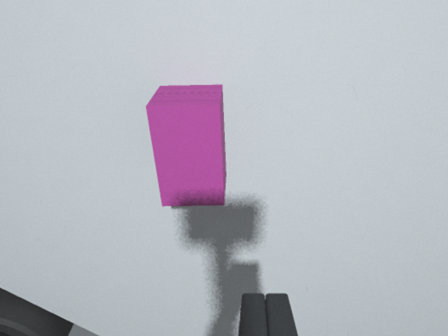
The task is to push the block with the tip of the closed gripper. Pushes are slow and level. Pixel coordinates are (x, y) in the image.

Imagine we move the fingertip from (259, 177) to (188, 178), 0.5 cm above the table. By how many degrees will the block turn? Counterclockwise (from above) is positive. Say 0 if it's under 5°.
-47
